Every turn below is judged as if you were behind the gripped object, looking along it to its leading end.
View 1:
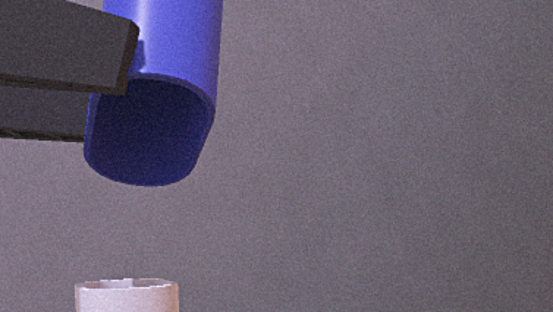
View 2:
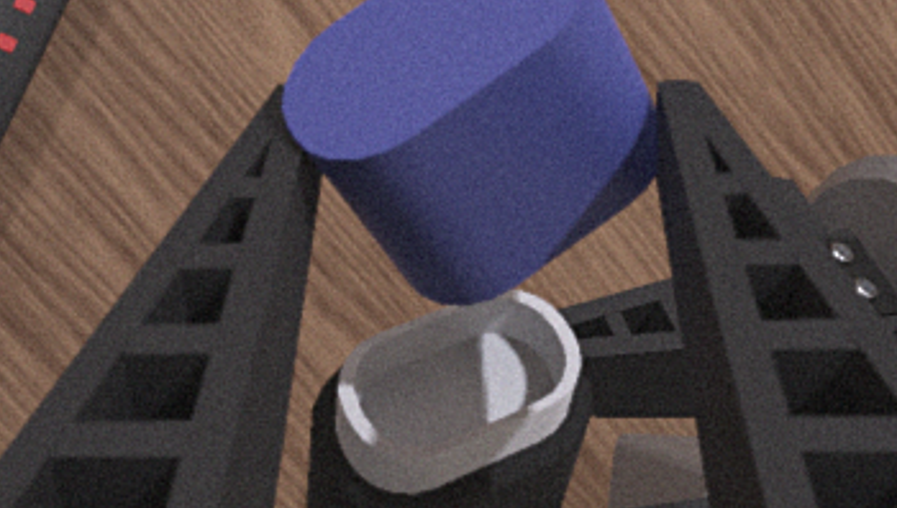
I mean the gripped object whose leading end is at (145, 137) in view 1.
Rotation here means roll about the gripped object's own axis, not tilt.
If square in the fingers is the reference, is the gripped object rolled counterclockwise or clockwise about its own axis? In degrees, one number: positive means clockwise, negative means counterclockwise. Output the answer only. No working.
-28

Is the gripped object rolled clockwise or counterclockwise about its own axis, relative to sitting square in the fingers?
counterclockwise
